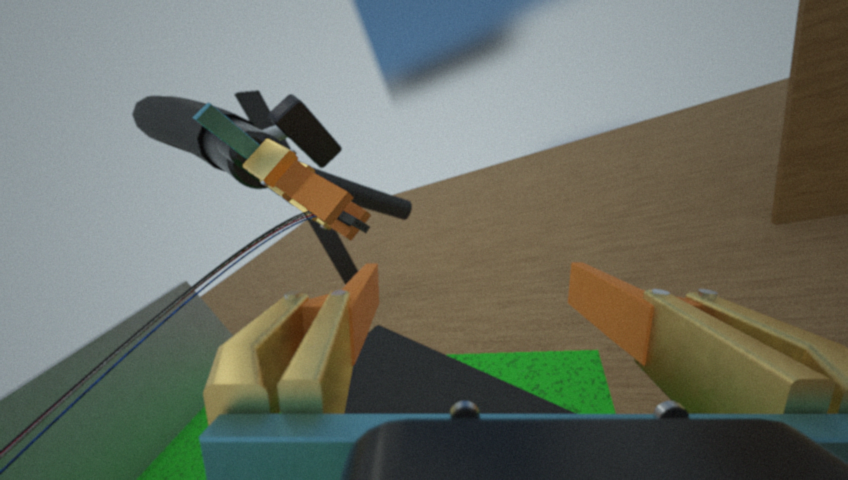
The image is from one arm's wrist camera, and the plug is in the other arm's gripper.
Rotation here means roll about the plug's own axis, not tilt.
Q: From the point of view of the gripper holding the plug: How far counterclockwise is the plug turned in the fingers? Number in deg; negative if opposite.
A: -7.6
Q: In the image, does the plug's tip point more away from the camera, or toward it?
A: toward
